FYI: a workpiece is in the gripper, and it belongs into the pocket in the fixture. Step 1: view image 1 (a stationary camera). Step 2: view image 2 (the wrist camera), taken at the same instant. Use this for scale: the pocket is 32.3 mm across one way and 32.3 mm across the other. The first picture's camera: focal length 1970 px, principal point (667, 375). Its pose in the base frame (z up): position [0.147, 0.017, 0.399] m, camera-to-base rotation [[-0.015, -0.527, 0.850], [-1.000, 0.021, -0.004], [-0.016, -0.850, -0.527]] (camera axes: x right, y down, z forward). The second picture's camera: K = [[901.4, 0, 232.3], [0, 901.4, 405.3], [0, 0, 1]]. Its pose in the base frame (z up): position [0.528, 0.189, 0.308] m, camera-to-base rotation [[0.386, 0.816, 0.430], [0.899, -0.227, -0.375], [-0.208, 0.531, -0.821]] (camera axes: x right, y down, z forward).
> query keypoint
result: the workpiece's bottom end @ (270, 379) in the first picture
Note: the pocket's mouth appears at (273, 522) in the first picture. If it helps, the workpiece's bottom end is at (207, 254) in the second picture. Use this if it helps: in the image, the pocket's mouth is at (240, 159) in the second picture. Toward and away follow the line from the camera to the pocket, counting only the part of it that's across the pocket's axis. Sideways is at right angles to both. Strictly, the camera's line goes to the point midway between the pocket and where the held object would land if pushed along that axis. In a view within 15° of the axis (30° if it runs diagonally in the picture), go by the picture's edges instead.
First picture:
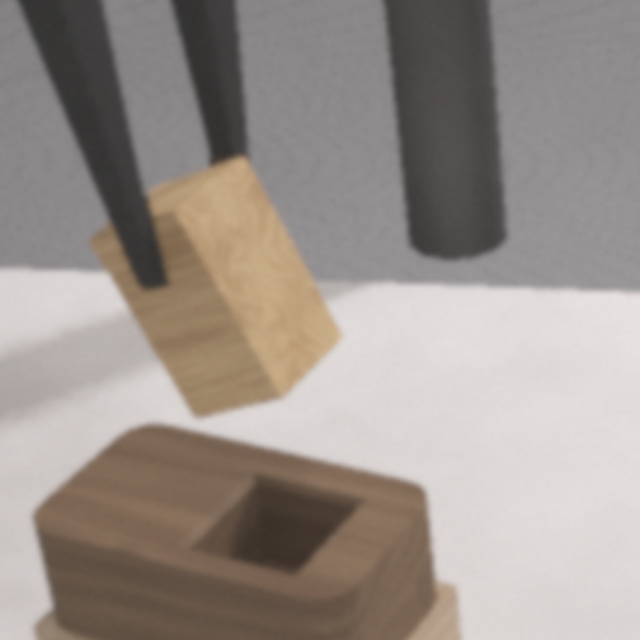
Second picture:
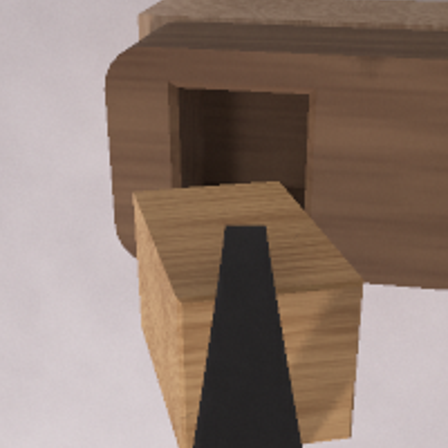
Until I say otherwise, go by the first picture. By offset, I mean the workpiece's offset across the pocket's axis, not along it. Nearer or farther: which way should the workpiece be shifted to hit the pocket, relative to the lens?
Nearer
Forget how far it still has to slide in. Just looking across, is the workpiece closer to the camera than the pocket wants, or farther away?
farther away
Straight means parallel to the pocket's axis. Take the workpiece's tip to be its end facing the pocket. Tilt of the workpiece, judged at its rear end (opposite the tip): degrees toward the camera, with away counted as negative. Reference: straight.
-14°
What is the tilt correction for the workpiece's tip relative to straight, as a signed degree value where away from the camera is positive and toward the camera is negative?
+14°
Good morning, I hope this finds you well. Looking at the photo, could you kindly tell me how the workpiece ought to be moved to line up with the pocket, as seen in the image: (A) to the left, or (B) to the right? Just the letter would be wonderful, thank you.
A
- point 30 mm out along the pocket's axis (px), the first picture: (259, 428)
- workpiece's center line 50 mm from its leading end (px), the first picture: (175, 212)
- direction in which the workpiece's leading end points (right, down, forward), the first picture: [0.41, 0.84, 0.36]
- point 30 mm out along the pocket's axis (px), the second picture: (213, 201)
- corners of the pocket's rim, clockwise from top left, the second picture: (175, 89), (308, 96), (302, 226), (180, 216)
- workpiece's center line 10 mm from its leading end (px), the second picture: (216, 272)
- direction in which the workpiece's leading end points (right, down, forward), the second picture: [-0.22, -0.51, 0.83]
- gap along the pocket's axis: 40 mm
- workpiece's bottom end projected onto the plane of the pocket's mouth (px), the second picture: (243, 193)
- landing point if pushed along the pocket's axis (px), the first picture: (288, 503)
